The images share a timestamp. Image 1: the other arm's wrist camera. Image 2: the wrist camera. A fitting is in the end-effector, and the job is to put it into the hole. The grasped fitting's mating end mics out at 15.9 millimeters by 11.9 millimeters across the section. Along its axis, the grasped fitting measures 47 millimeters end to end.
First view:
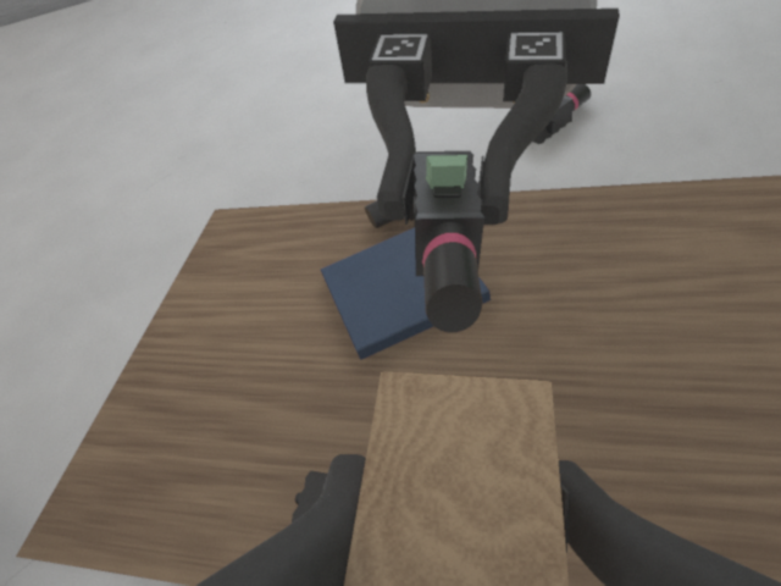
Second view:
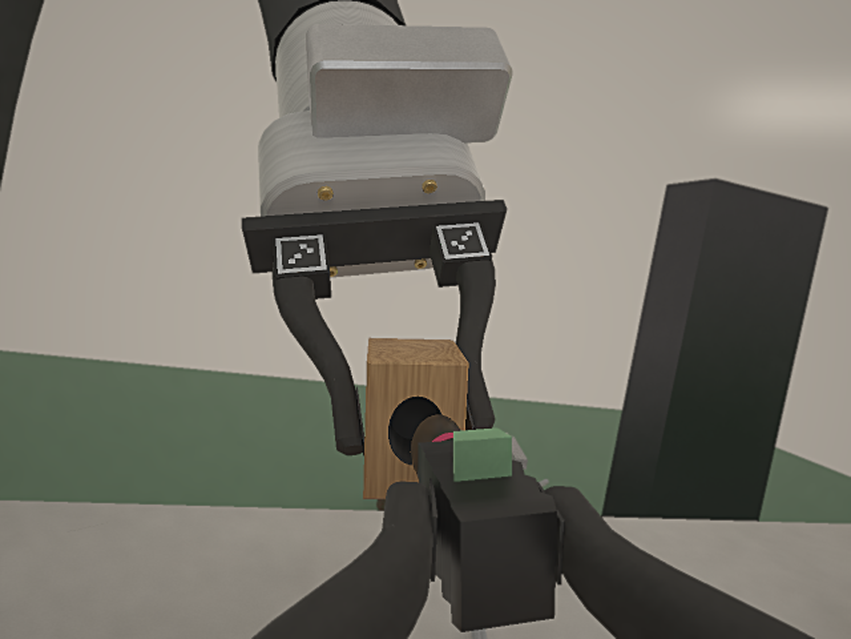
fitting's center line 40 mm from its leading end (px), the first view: (443, 194)
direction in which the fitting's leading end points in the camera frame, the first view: [-0.01, 0.73, -0.69]
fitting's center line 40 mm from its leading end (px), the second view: (493, 545)
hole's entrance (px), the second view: (416, 431)
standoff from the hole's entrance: 25.2 mm
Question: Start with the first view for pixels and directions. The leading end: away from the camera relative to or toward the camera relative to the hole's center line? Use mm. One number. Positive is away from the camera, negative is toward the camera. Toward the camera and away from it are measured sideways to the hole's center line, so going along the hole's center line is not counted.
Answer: -5.0
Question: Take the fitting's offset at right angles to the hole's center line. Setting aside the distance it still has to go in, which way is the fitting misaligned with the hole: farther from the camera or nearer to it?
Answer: Nearer
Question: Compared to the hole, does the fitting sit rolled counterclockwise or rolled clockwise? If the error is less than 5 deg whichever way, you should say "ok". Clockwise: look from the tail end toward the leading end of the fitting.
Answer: ok
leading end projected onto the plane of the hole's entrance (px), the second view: (427, 412)
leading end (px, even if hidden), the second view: (436, 448)
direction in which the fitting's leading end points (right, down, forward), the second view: [-0.20, -0.15, 0.97]
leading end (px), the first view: (453, 309)
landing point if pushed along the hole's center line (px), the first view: (446, 417)
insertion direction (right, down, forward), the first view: [-0.13, 0.73, -0.68]
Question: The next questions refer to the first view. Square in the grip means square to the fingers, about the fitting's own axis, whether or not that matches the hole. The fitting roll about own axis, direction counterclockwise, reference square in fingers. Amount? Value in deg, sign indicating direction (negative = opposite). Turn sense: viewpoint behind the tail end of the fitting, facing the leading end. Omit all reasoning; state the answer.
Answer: 3.1
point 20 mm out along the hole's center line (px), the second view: (422, 461)
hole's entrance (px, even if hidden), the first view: (461, 432)
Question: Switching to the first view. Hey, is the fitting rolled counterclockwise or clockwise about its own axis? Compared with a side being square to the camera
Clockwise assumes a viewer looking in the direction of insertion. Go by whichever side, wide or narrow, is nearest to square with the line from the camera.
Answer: counterclockwise
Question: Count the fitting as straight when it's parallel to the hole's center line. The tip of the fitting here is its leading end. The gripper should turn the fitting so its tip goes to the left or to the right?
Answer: So the tip goes to the left.
